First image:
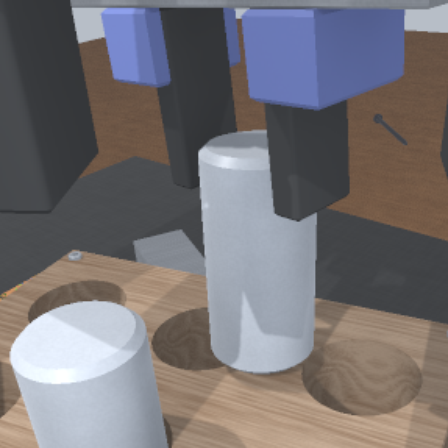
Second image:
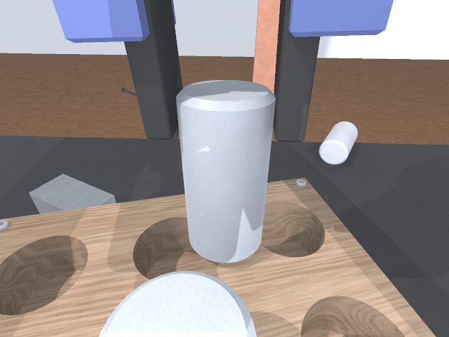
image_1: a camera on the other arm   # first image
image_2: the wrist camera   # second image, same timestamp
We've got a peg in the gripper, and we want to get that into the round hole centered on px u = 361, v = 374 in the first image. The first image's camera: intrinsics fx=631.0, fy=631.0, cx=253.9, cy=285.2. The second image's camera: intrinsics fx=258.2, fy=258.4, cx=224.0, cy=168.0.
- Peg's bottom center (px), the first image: (262, 347)
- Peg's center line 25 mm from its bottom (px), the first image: (260, 270)
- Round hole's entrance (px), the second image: (286, 226)
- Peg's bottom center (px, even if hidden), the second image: (225, 236)
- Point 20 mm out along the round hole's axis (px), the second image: (294, 191)
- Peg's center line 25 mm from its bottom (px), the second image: (225, 186)
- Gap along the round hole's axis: 2.9 mm
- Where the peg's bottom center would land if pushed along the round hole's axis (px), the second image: (225, 241)
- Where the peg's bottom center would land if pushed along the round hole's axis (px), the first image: (263, 355)
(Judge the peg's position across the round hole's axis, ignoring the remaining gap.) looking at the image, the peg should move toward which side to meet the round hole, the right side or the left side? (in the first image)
the right side
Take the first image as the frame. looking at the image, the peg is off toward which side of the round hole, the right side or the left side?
the left side
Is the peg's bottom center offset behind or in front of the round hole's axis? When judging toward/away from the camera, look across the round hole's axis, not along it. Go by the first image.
Behind
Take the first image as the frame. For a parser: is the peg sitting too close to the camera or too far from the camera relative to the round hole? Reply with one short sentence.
It is too far from the camera.
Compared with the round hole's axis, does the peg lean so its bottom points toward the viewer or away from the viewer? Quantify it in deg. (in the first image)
4 degrees toward
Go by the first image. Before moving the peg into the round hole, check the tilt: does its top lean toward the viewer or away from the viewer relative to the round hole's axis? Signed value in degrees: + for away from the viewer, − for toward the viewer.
4
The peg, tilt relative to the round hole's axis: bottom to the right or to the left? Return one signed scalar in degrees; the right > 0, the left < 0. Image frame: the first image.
-2
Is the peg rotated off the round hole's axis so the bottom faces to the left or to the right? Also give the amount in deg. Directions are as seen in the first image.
2 degrees left
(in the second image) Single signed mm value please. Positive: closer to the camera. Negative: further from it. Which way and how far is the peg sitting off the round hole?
13.9
